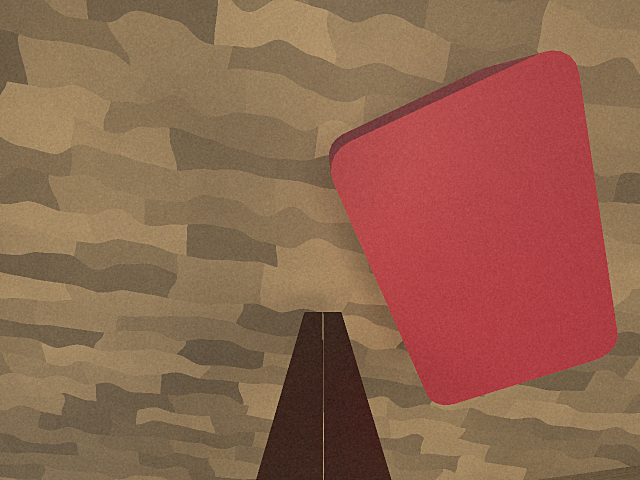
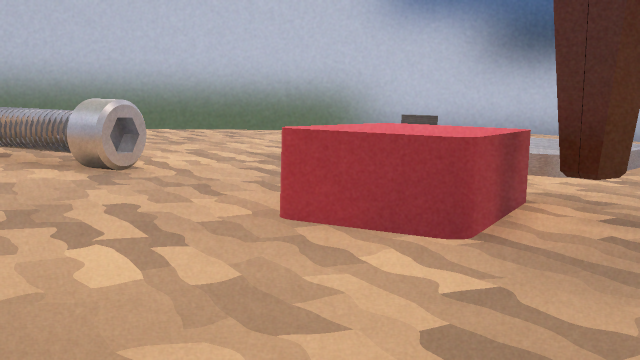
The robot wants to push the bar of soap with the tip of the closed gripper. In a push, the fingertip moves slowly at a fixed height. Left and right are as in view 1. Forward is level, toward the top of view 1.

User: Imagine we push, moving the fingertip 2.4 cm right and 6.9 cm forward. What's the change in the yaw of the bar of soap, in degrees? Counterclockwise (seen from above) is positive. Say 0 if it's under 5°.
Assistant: -31

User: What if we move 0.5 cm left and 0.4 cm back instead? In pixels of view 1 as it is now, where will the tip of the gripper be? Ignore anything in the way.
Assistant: (307, 341)

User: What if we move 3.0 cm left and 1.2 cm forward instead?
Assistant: (228, 298)
